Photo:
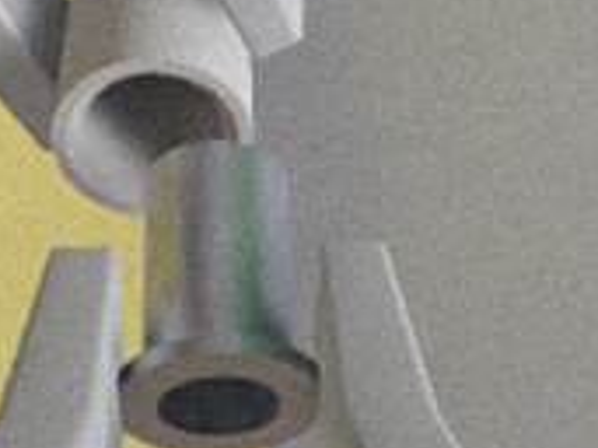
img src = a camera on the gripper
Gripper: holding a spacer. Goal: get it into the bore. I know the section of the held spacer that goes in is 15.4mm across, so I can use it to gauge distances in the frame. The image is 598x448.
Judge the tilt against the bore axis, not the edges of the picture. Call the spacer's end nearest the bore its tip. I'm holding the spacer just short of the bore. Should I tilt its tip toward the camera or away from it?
Away from the camera.
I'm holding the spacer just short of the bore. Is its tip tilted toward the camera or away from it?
Toward the camera.
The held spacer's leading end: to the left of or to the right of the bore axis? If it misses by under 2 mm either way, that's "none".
Right
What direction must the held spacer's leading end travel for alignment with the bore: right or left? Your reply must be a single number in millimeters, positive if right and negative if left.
-7.2
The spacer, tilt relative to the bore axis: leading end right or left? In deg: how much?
Left, 1°
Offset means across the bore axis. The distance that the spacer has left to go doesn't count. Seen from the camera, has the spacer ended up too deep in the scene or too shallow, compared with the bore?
Too shallow
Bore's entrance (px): [152, 141]
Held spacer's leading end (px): [216, 183]
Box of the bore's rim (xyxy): [79, 82, 225, 196]
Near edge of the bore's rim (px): [153, 81]
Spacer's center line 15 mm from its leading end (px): [217, 302]
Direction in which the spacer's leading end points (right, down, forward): [-0.05, -0.73, 0.68]
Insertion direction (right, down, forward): [-0.05, -0.55, 0.84]
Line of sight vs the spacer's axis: 54°
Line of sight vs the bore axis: 39°
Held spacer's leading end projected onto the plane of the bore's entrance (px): [215, 128]
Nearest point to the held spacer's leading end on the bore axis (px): [149, 196]
